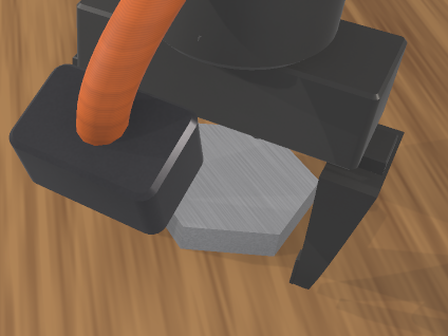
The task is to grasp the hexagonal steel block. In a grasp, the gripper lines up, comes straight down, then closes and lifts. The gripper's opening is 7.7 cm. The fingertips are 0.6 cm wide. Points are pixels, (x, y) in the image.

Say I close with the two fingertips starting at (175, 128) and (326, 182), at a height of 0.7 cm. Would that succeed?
No
